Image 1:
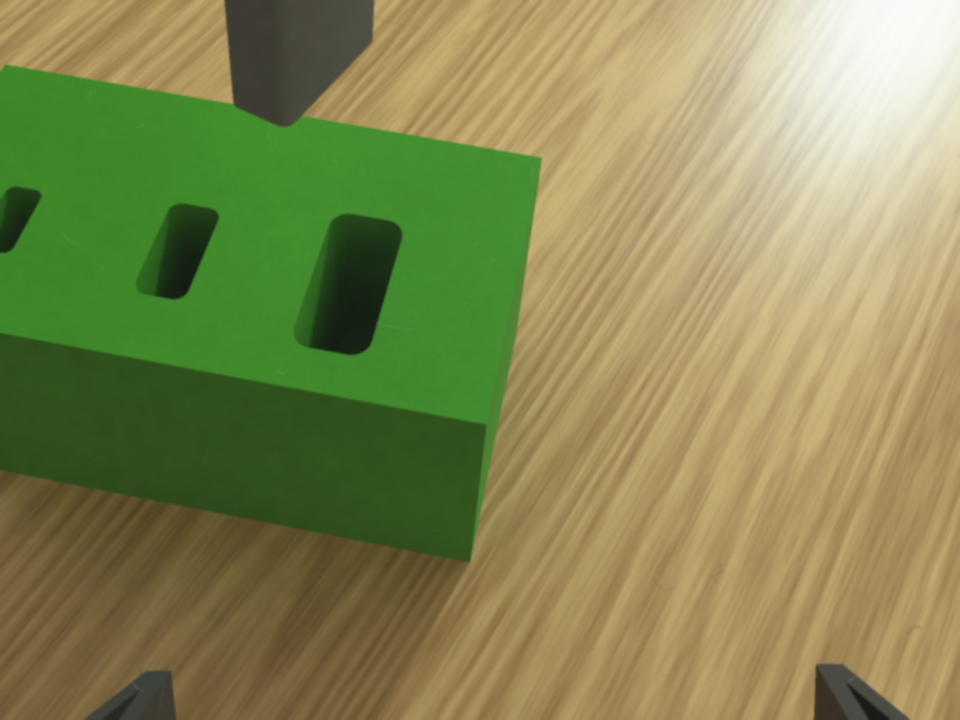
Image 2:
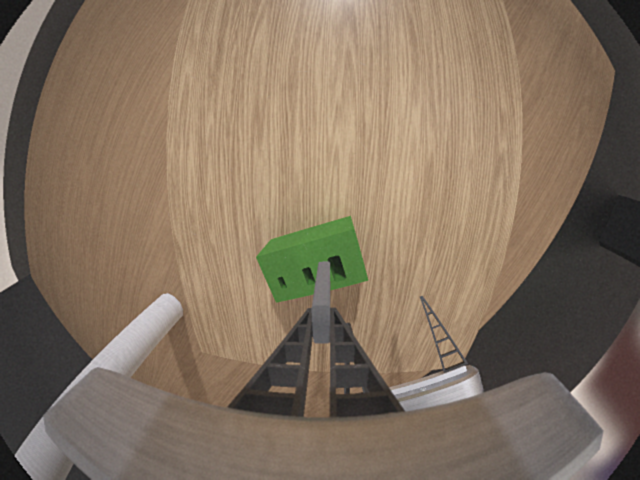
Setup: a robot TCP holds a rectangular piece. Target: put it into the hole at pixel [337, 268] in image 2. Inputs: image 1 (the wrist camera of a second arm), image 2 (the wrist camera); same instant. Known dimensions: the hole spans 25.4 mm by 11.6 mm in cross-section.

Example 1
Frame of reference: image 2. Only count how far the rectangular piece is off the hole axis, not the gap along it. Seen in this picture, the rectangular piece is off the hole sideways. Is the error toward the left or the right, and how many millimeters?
Toward the left, 10.1 mm

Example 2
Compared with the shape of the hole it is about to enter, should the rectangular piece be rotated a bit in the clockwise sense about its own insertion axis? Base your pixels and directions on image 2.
No

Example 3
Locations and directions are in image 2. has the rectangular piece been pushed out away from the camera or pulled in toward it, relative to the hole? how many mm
pulled in toward the camera, 8.0 mm

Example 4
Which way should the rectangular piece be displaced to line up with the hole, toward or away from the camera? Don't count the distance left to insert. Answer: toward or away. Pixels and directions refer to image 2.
away

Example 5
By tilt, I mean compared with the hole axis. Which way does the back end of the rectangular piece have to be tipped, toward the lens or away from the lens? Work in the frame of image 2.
Away from the lens
